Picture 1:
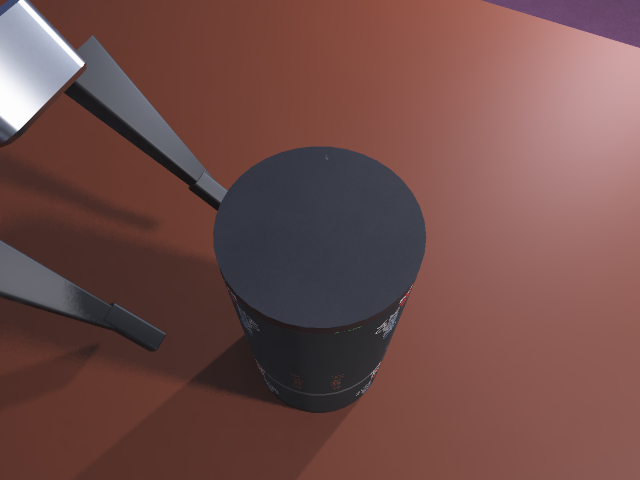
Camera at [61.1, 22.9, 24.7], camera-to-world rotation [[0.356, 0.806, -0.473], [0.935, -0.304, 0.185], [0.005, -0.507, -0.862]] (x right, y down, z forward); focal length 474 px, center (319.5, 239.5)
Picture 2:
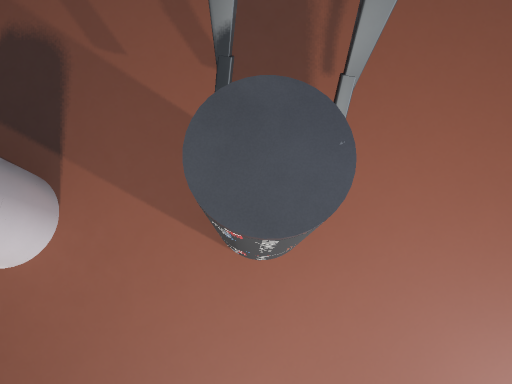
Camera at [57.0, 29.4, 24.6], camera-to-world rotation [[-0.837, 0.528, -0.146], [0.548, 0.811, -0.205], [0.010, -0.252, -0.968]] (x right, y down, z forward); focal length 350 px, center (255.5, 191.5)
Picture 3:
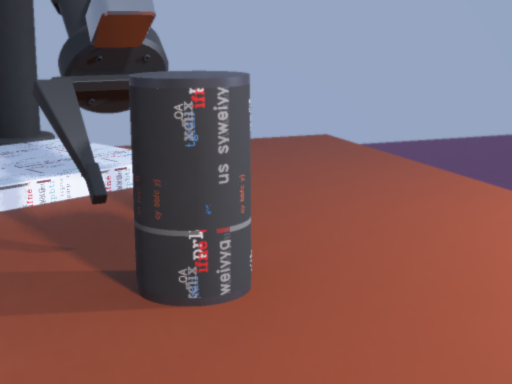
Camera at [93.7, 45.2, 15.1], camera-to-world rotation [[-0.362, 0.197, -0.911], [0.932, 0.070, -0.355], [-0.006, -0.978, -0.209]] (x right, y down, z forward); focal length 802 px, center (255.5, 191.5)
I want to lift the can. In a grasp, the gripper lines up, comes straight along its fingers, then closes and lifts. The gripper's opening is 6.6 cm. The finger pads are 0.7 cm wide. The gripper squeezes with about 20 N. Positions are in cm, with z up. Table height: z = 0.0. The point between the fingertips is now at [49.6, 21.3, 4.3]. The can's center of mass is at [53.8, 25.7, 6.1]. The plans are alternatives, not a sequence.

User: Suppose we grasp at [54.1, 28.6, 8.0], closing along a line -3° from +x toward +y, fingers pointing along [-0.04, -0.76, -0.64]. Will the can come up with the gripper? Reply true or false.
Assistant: false

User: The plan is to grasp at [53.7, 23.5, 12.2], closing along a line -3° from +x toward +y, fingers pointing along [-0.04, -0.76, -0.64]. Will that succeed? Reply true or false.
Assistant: false
